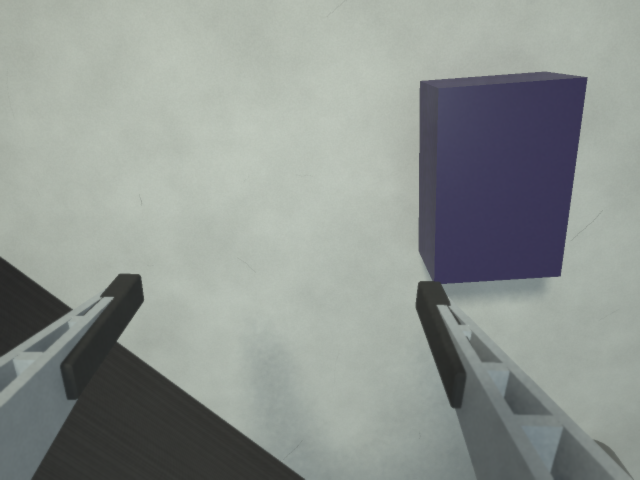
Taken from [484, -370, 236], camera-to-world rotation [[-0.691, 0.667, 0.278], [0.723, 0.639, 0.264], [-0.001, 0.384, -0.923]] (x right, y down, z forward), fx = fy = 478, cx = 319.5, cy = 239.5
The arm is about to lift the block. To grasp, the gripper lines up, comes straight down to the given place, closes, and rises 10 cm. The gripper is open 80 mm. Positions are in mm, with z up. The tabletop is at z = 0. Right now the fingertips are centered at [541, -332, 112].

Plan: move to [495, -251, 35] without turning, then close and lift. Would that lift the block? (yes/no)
yes

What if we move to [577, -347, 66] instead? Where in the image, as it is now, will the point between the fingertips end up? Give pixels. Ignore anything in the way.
[200, 269]

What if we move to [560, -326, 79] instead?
[266, 290]

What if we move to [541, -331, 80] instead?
[290, 250]

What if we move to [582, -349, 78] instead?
[181, 288]

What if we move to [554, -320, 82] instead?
[289, 294]

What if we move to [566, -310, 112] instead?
[279, 382]

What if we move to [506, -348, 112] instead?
[326, 169]

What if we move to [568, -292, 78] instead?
[318, 353]
